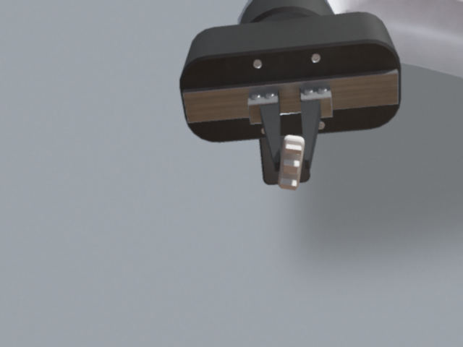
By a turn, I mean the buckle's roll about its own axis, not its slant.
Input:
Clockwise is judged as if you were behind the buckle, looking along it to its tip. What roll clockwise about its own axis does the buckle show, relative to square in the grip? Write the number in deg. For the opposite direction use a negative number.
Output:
-13

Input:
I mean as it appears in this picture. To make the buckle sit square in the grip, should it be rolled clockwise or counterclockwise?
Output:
counterclockwise

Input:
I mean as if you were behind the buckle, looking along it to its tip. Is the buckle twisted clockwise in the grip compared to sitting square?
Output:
no
